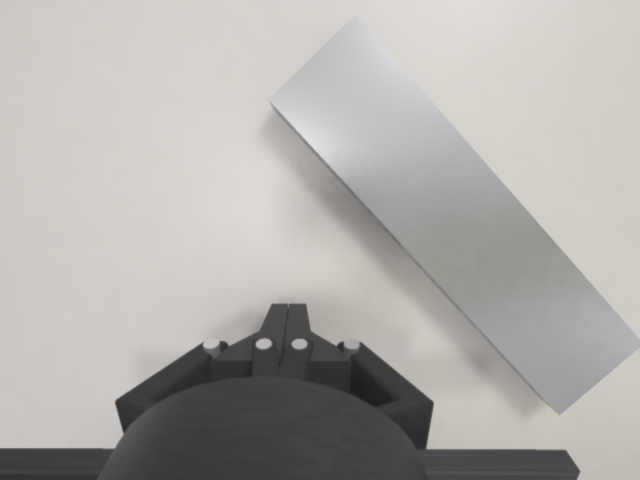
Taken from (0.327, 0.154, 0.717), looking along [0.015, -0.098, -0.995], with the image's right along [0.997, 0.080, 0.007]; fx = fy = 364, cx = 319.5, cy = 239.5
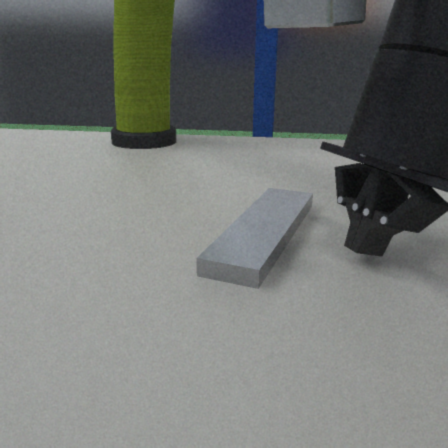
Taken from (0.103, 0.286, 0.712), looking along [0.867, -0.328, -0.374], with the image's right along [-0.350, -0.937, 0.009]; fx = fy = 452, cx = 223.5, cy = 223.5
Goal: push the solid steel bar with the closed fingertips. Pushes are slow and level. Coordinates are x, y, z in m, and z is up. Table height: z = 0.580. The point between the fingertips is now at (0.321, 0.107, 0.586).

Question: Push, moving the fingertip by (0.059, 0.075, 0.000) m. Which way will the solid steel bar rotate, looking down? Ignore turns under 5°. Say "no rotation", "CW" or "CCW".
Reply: CW
